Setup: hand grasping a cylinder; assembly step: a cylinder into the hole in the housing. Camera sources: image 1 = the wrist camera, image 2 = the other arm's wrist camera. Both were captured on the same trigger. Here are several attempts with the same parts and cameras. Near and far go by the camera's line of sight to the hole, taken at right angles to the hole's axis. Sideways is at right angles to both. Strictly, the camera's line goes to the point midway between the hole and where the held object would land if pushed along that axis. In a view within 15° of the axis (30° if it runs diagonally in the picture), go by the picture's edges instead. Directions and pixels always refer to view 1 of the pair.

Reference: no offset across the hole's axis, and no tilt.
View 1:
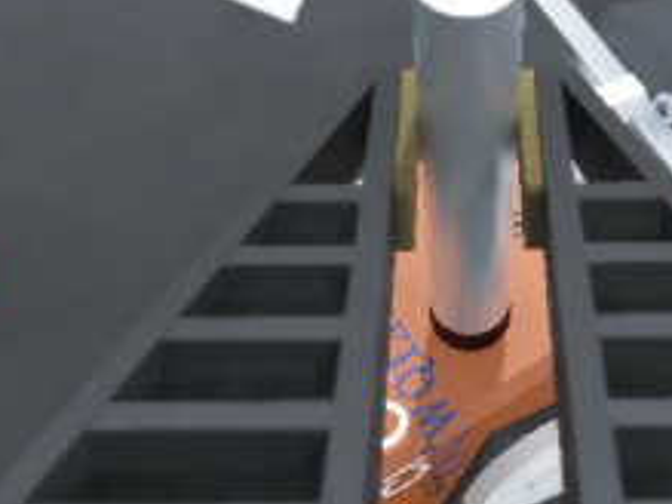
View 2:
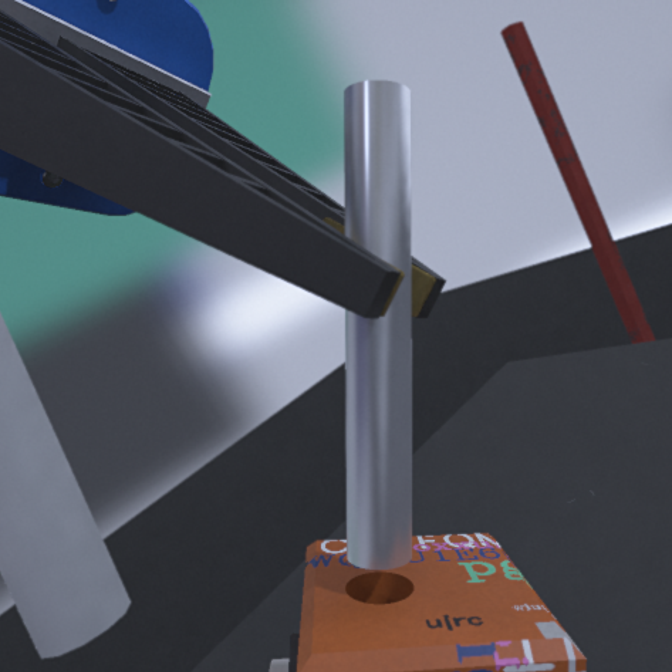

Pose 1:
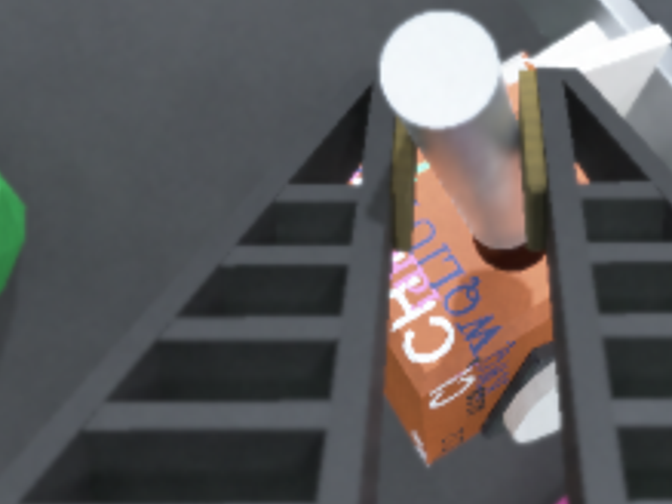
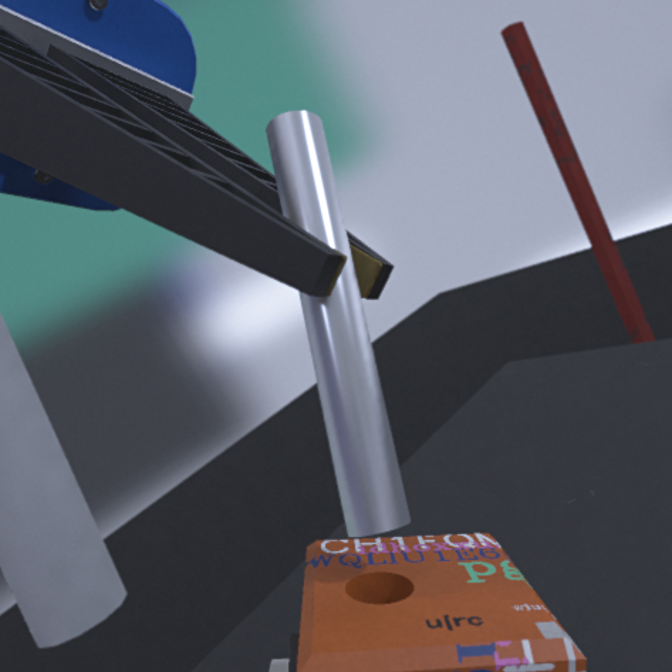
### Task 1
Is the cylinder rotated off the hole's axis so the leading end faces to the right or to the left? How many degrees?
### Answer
5° right
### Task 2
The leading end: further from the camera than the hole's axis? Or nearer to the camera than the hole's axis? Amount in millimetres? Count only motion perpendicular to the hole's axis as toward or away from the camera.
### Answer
1 mm nearer
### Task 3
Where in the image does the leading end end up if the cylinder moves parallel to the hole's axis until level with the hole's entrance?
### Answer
(501, 239)

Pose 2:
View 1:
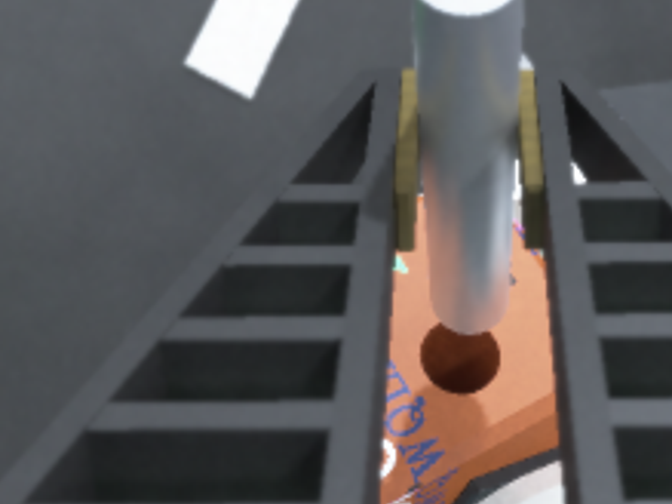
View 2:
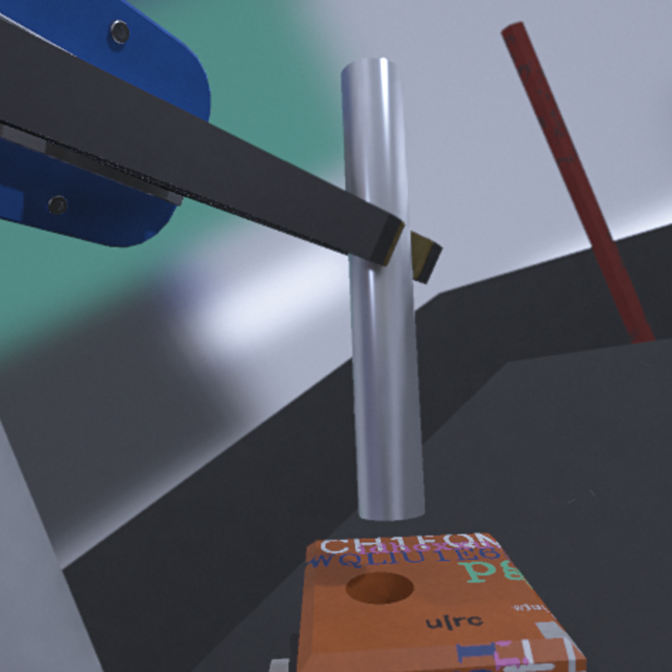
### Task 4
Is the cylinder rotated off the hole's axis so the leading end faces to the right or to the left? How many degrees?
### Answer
5° right
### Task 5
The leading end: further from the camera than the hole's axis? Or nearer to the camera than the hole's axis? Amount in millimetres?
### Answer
2 mm further
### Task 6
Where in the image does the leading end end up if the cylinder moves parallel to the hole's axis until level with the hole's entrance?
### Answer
(460, 340)

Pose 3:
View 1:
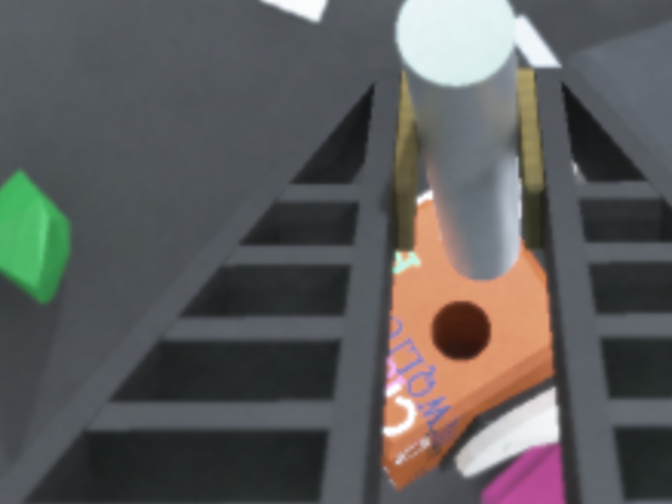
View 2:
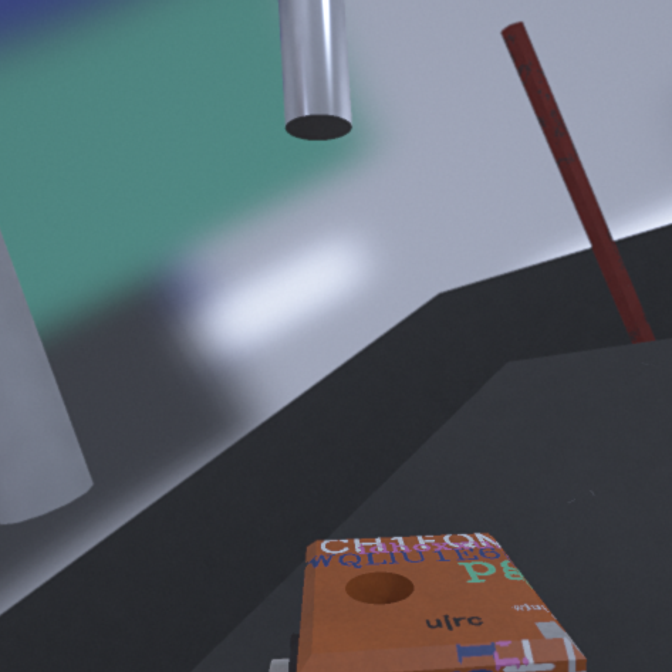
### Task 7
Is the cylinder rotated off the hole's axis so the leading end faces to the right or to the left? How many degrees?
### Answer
2° right
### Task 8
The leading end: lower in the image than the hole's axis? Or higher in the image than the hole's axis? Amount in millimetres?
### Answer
8 mm lower
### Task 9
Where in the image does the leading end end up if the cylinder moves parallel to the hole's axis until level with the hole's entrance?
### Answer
(480, 378)

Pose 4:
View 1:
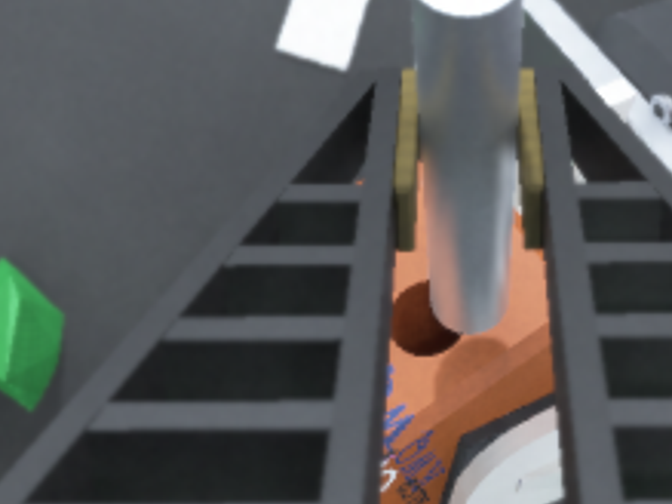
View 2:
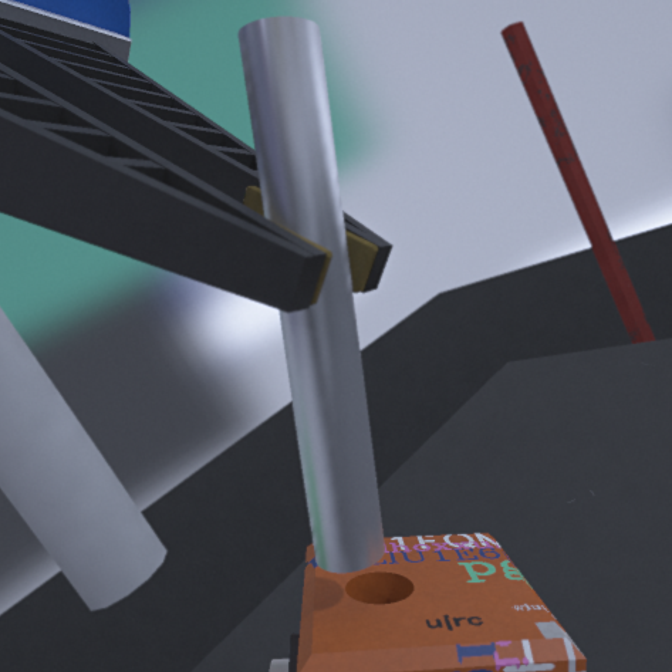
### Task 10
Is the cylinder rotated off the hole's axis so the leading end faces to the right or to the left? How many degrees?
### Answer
8° left
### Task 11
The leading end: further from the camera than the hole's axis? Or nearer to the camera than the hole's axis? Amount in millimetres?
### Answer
3 mm nearer
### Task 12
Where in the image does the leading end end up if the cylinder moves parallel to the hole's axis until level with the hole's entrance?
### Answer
(480, 322)
